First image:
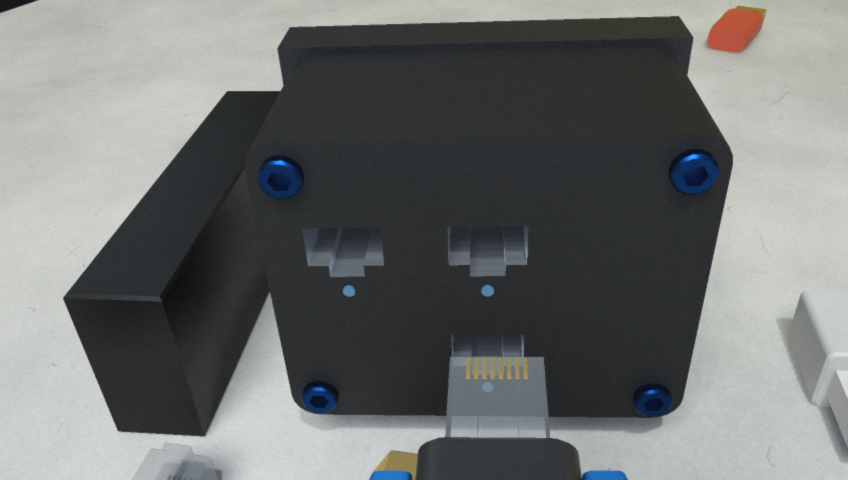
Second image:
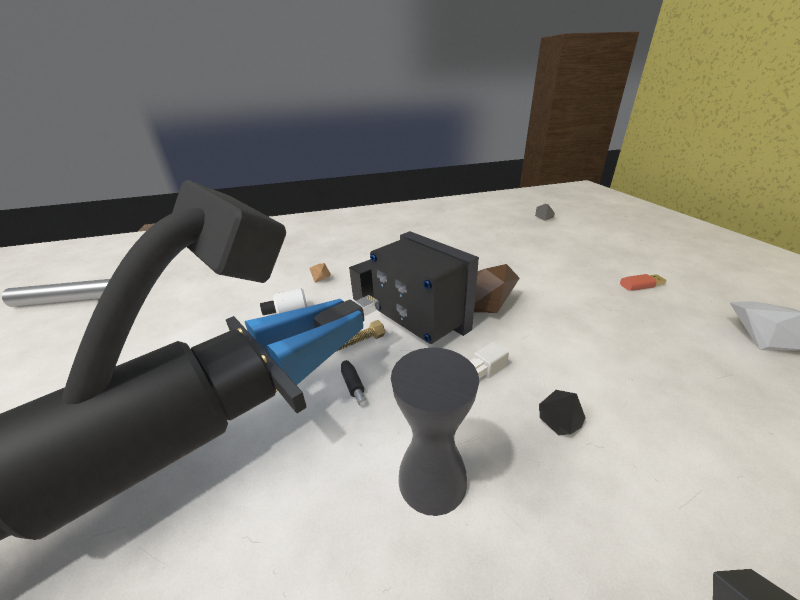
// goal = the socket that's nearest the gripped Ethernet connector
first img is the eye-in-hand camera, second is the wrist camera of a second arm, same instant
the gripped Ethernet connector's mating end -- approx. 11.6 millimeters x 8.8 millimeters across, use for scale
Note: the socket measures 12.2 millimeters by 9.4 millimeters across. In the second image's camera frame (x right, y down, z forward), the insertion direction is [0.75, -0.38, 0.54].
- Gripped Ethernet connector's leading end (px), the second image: (374, 301)

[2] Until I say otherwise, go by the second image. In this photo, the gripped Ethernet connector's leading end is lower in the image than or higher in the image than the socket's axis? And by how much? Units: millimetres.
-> 1.9 mm lower

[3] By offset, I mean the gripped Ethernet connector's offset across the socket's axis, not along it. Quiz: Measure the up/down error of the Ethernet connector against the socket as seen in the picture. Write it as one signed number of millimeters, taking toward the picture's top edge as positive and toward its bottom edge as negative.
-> -1.9 mm

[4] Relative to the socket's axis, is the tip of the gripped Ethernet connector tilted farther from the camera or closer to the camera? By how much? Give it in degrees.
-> 1° closer
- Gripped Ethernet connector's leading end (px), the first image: (497, 374)

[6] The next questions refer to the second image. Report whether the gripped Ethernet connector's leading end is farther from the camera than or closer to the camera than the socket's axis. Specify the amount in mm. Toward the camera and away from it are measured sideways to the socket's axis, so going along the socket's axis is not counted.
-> 0.5 mm farther

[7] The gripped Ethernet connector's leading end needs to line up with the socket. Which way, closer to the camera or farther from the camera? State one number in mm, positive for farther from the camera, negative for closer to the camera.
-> -0.5
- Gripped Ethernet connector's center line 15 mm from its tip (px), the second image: (357, 310)
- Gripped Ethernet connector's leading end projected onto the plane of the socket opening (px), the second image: (401, 288)
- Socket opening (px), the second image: (400, 285)
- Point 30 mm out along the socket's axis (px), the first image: (491, 389)
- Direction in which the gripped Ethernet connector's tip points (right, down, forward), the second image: [0.76, -0.38, 0.53]
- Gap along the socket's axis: 25.7 mm
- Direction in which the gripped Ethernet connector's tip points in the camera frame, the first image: [0.07, -0.57, 0.82]
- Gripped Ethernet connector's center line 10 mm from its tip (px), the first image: (497, 436)
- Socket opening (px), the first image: (487, 246)

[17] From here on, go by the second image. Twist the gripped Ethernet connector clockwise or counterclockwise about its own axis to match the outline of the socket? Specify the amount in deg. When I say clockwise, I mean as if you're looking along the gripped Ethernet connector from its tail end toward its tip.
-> 1° clockwise
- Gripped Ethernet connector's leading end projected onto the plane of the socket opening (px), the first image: (492, 255)
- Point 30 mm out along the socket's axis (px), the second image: (368, 301)

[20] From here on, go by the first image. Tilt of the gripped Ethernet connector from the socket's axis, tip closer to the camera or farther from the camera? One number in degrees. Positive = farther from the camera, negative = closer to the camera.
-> 0

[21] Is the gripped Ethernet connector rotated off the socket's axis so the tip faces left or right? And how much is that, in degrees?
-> 1° right
